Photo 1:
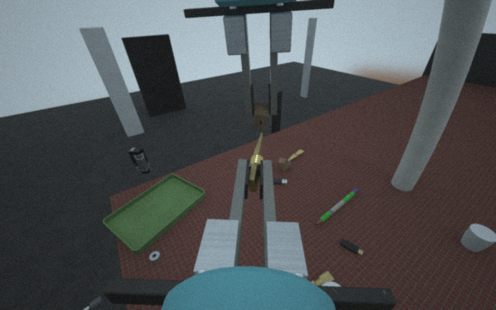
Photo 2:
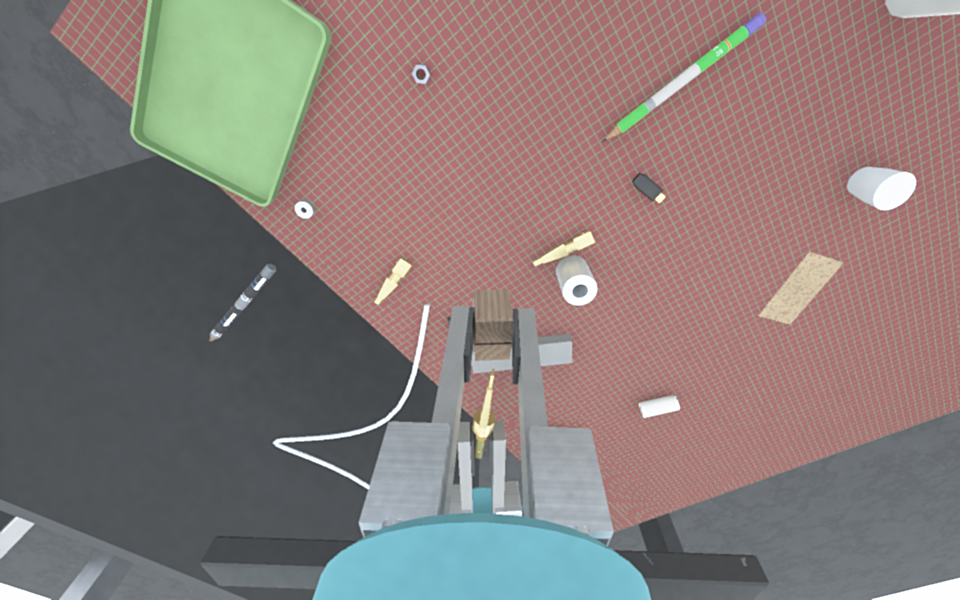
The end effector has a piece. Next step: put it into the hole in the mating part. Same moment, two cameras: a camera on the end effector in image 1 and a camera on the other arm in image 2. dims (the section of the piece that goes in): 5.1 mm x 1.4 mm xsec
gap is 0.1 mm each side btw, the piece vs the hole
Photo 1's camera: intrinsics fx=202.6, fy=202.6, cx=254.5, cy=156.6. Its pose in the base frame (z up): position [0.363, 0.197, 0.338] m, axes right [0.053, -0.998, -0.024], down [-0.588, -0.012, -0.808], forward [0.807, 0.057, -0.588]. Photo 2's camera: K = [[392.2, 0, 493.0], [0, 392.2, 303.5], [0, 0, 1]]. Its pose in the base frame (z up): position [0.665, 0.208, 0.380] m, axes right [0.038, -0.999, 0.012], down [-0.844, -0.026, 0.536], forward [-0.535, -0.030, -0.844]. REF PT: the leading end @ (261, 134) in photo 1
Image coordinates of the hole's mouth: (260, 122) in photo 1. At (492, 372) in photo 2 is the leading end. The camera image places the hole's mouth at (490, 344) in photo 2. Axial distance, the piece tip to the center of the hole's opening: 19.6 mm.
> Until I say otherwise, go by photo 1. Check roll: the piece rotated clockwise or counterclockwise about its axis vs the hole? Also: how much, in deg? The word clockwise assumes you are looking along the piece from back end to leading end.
Unclear from this view: probably between 0° and 28° counterclockwise. A closer look or another angle would help.

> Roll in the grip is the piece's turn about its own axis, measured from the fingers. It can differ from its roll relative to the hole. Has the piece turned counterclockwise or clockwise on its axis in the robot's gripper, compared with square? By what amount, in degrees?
Can't tell exactly from this view: somewhere between 7° clockwise and 21° counterclockwise. A closer look or another angle would help.

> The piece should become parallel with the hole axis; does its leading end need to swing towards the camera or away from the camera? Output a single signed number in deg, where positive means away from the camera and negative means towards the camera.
-3

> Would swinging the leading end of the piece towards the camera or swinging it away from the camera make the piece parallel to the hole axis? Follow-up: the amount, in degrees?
Towards, 3°

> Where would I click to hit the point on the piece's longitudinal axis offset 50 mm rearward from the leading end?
(255, 171)

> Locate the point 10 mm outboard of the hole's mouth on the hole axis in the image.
(260, 128)

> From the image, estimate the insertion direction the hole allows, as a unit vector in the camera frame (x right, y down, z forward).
[0.05, -0.71, 0.70]

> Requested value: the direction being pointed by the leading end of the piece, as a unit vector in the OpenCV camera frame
[0.13, -0.67, 0.73]

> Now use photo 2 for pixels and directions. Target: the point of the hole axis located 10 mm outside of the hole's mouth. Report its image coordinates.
(490, 359)

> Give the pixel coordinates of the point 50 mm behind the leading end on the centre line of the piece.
(482, 431)

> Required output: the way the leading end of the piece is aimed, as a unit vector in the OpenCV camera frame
[0.12, -0.77, -0.62]

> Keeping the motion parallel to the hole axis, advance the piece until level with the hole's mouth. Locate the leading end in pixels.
(494, 344)

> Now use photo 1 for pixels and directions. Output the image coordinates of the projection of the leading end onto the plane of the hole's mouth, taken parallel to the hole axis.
(262, 122)

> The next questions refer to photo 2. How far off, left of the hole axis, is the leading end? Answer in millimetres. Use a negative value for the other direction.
-1.7

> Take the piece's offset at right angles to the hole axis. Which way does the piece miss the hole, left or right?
right
